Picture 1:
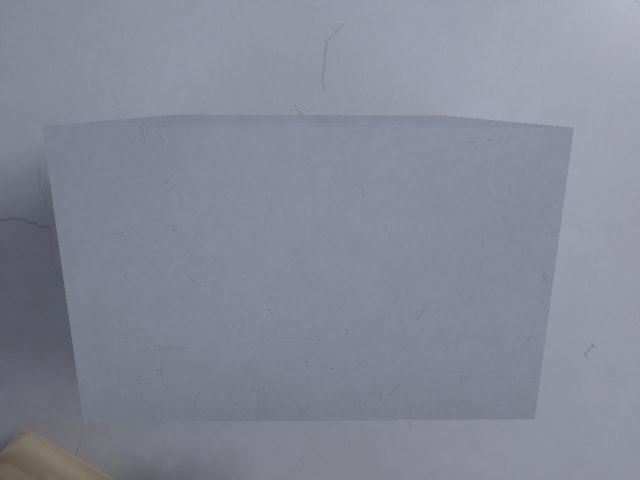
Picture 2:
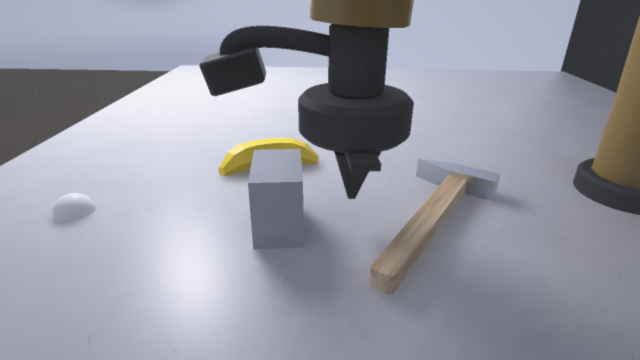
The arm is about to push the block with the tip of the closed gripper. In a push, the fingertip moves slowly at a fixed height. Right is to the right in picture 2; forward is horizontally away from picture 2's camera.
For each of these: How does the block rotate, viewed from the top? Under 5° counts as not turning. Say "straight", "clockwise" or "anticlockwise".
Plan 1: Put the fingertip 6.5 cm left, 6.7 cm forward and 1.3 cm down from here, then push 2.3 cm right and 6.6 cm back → clockwise
